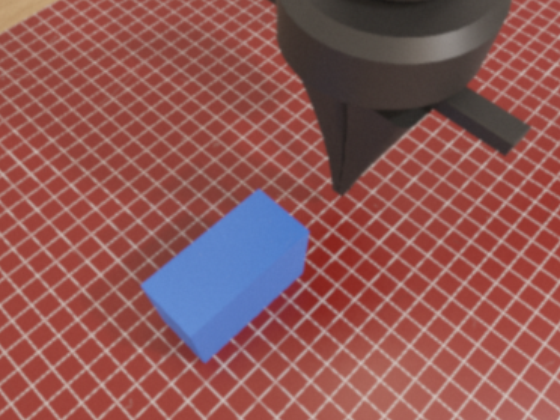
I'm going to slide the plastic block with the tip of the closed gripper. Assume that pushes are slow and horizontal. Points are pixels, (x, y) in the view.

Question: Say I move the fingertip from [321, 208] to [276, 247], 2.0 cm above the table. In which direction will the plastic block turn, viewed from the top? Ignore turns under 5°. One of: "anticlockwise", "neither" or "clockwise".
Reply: neither
